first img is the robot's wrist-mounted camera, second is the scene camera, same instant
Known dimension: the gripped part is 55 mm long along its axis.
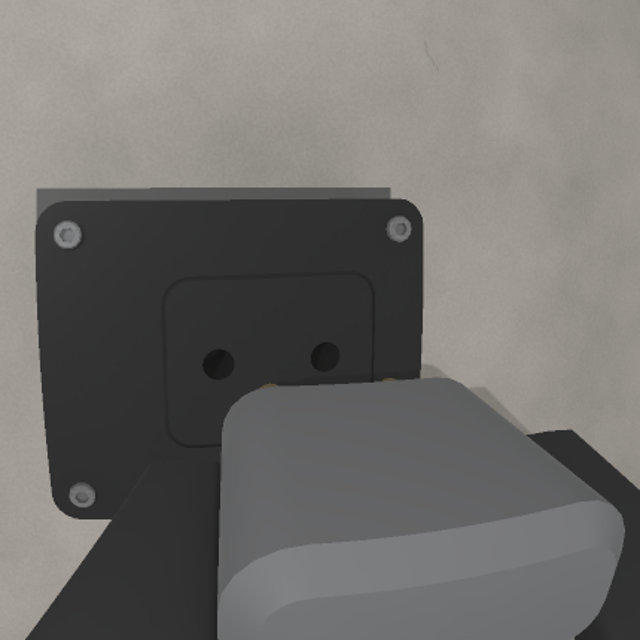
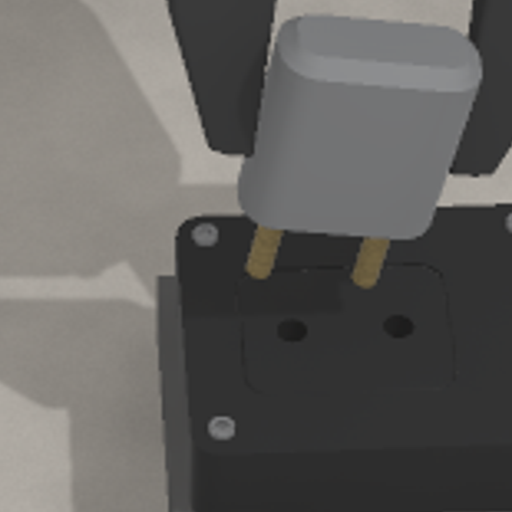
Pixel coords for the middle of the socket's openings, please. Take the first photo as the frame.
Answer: [273, 361]
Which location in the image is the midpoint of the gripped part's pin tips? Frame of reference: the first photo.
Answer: [329, 393]
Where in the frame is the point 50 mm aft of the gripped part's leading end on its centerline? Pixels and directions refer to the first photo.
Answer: [433, 593]
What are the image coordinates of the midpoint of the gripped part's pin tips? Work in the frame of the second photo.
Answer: [310, 275]
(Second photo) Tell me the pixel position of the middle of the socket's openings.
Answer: [345, 328]
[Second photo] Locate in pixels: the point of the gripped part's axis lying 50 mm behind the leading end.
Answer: [377, 63]
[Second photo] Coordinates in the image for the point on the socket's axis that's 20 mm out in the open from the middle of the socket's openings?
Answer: [351, 252]
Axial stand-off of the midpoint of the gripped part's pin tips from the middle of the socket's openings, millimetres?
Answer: 11 mm
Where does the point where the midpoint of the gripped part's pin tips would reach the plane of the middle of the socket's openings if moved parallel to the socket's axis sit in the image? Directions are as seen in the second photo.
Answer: [308, 317]
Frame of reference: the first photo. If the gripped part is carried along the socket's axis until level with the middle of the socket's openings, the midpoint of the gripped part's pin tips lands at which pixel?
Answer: [308, 375]
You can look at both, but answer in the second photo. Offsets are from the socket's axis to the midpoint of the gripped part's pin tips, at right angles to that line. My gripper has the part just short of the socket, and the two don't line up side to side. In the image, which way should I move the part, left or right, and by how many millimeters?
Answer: Right, 7 mm
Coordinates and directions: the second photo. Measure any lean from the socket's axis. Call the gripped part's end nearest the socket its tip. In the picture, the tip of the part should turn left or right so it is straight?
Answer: right
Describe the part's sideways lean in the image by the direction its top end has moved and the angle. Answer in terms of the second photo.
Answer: Right, 10°
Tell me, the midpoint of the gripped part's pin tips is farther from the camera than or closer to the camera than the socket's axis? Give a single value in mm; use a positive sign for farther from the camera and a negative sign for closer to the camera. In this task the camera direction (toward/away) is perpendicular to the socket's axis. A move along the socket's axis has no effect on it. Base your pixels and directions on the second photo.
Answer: +2
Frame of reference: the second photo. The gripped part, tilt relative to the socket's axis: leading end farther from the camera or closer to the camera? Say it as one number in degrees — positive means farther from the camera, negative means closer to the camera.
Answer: -3
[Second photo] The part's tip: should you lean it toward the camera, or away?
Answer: away
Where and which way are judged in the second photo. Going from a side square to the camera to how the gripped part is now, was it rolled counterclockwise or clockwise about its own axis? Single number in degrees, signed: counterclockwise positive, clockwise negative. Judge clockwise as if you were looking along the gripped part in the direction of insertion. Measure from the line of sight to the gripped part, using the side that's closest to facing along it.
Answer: +17
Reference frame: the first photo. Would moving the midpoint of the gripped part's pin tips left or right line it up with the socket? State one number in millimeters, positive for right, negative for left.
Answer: -6
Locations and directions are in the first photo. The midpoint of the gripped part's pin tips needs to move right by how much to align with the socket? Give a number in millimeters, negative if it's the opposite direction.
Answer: -6
